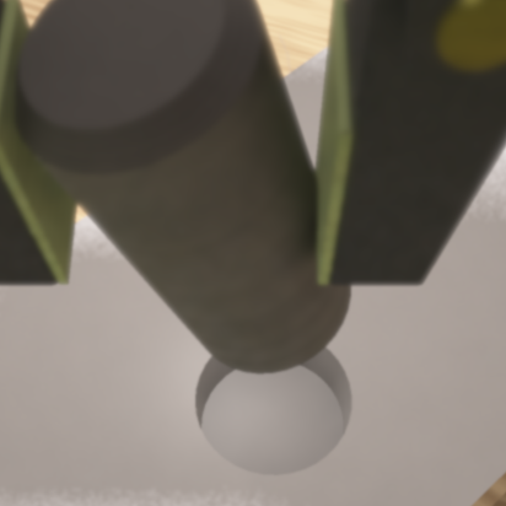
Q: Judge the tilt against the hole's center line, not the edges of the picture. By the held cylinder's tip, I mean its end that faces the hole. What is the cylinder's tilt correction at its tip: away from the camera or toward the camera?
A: The tip needs 1.9° toward the camera.
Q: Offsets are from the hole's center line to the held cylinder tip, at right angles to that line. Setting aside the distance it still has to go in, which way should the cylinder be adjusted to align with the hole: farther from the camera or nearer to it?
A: Nearer
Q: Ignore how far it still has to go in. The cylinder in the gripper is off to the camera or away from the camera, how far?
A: Away from the camera, 4.0 mm.
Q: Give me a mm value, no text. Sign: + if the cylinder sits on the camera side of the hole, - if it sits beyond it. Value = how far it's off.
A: -4.0
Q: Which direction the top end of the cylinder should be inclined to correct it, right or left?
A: It should be inclined to the right.
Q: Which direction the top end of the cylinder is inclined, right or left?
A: It is inclined to the left.
